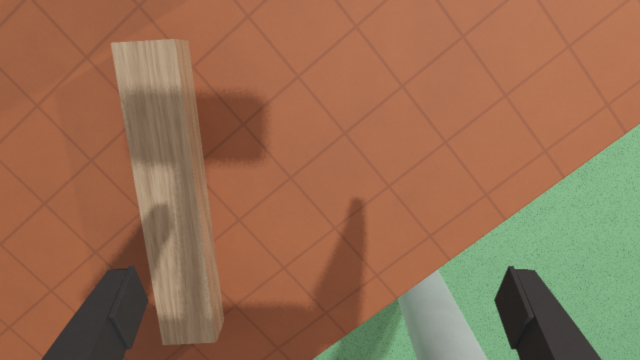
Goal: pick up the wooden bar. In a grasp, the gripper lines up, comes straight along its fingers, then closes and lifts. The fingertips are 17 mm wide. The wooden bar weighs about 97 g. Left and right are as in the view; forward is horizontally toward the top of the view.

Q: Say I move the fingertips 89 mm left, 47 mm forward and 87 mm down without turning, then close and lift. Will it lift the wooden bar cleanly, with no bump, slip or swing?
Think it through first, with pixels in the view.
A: Open fingertips: [11, 98] and [243, 98]
Their height above the table: 67 mm
Way in: clear.
Between the pads: nothing. They close 43 mm short of it.
Answer: No

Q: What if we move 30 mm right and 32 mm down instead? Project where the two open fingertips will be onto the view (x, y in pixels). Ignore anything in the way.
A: [257, 241] and [548, 241]

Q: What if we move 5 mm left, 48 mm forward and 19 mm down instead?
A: [134, 115] and [477, 115]

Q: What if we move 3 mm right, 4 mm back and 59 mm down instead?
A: [204, 224] and [453, 224]

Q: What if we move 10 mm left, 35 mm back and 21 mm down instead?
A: [146, 341] and [439, 341]
